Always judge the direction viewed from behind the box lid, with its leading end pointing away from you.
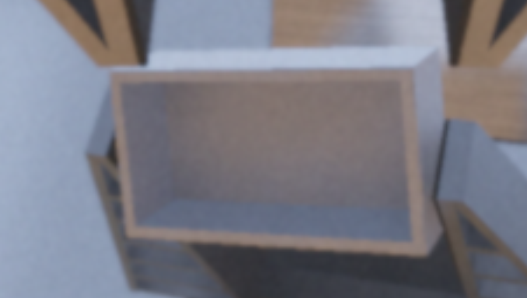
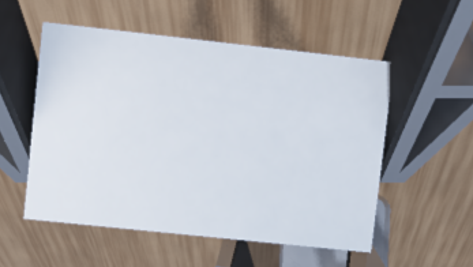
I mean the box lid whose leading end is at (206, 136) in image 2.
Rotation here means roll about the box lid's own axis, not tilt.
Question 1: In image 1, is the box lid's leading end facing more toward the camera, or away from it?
toward

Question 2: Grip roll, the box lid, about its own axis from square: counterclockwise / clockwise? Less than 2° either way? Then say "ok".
clockwise
